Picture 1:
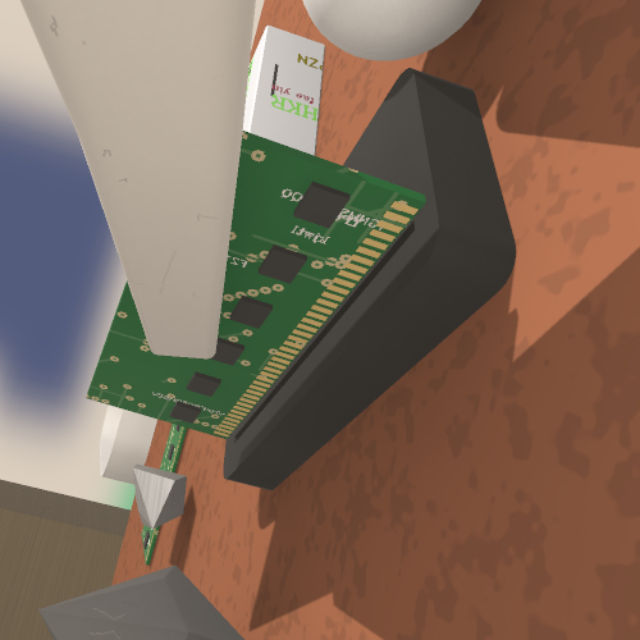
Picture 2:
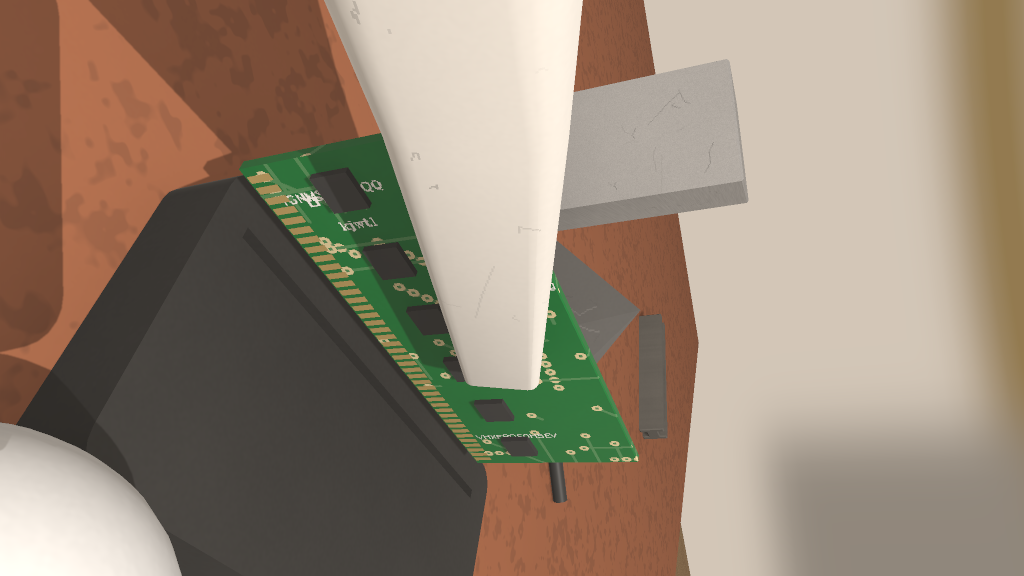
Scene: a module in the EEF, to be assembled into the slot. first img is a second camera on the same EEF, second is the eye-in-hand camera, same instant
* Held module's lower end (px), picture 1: (300, 350)
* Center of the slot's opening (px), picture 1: (301, 359)
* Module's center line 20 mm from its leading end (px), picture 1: (199, 318)
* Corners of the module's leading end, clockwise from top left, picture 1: (418, 204), (419, 212), (229, 436), (230, 430)
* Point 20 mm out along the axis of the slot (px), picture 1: (208, 333)
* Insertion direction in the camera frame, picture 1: [0.95, 0.28, 0.12]
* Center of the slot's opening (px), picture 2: (384, 393)
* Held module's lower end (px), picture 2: (387, 347)
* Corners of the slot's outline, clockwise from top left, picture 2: (254, 235), (469, 486), (467, 495), (249, 245)
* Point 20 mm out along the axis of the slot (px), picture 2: (486, 385)
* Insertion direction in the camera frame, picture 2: [-0.93, 0.12, 0.34]
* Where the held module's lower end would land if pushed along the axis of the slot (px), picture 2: (367, 349)
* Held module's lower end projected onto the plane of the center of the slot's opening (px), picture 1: (319, 355)
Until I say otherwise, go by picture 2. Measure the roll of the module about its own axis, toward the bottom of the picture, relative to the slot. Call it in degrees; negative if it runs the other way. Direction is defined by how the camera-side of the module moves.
0.0
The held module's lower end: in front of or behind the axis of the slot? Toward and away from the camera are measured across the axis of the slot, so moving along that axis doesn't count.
In front
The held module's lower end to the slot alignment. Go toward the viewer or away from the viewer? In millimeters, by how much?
4.5 mm away
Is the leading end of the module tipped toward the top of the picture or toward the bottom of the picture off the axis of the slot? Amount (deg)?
1.1° up
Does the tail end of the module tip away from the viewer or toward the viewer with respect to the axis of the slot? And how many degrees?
1.6° toward
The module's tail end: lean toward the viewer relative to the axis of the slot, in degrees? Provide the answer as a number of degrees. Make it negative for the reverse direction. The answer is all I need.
1.6
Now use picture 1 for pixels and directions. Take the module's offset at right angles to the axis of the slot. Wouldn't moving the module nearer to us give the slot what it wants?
No
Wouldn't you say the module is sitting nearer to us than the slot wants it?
Yes
